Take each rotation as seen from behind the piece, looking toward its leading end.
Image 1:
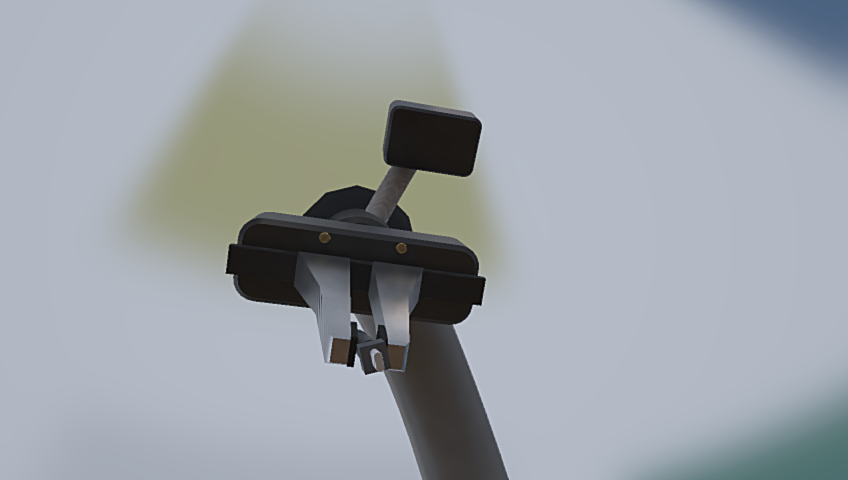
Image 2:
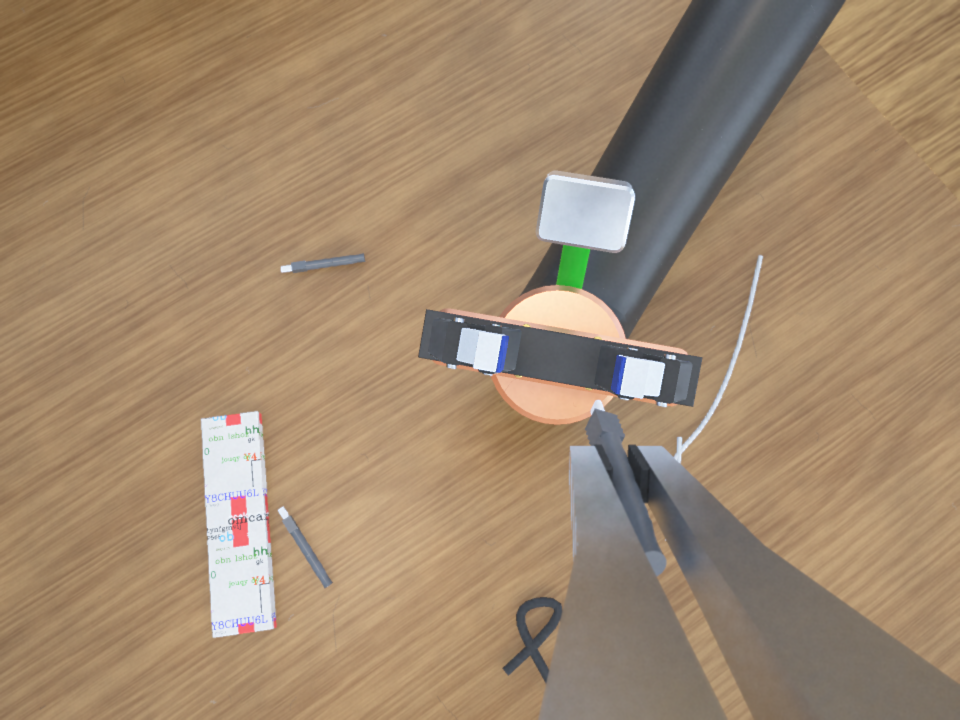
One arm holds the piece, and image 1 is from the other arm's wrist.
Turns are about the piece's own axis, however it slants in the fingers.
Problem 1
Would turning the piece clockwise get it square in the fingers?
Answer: No
